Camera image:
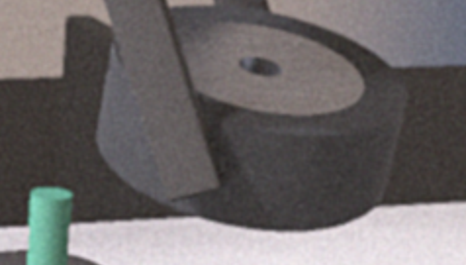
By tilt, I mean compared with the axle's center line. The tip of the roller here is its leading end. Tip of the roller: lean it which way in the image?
Right

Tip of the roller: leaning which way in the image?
Left

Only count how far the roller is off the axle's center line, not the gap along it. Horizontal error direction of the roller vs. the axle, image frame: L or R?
R

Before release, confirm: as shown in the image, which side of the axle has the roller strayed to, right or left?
Right

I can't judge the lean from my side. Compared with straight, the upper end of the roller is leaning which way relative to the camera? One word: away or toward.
toward

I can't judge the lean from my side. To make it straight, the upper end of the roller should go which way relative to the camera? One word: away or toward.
away

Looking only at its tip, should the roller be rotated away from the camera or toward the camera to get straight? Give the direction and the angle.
Toward the camera, 12°

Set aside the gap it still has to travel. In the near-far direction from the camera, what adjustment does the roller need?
Move it nearer the camera.
